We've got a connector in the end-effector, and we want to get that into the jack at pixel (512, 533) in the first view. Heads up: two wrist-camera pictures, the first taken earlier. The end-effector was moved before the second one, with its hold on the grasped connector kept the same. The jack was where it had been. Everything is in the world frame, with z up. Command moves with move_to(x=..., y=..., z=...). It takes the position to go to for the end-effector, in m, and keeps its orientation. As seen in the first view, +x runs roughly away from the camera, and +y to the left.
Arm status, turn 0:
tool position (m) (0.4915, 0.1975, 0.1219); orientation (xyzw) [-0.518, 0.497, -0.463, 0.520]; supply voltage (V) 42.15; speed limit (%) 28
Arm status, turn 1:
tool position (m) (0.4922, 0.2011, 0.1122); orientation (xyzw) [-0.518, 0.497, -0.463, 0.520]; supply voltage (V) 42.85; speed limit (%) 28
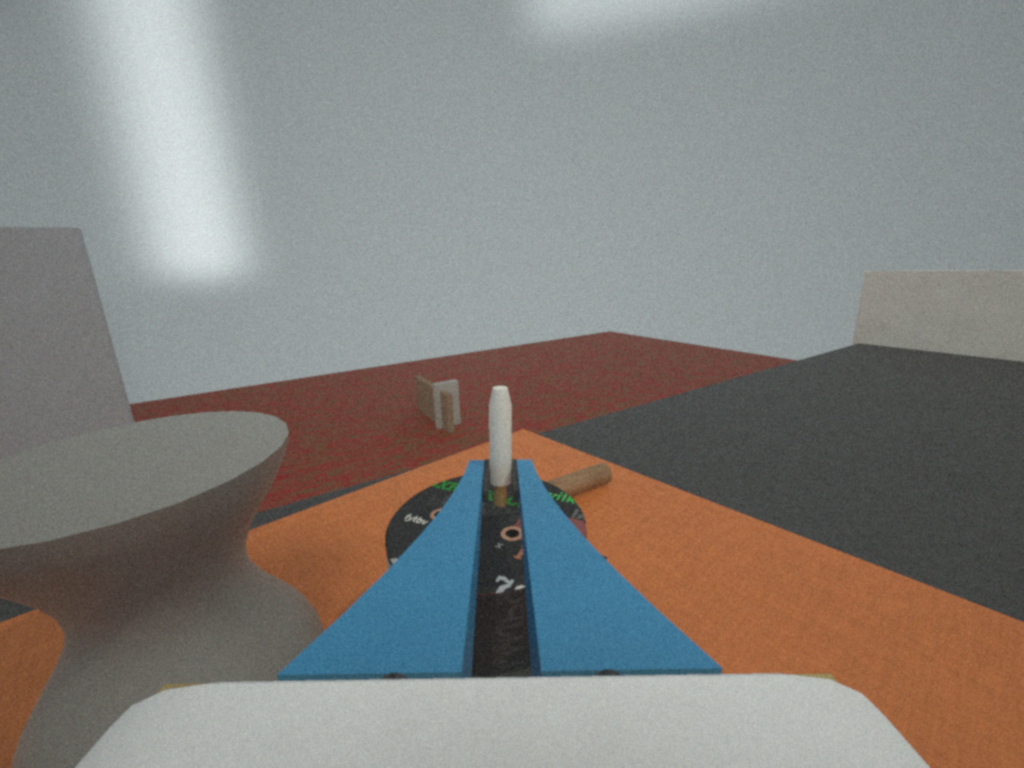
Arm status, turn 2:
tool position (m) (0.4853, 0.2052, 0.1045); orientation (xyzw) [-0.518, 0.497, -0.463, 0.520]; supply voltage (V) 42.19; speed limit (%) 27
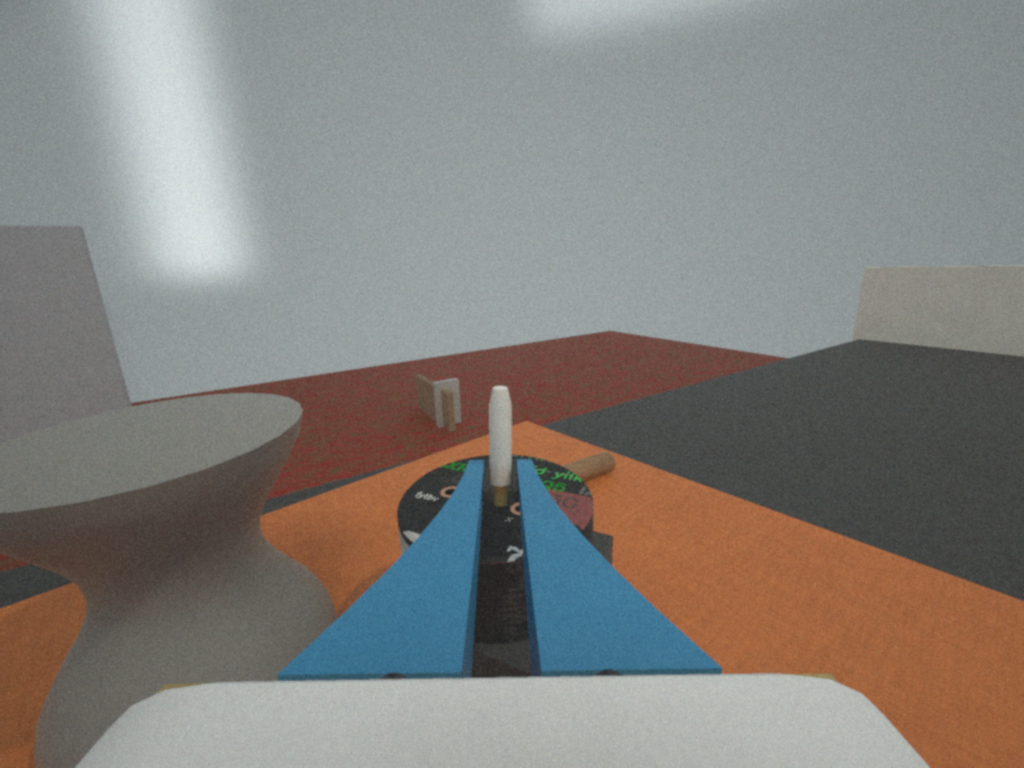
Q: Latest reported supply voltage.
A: 42.19 V
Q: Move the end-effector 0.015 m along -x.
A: move_to(x=0.4703, y=0.2052, z=0.1045)
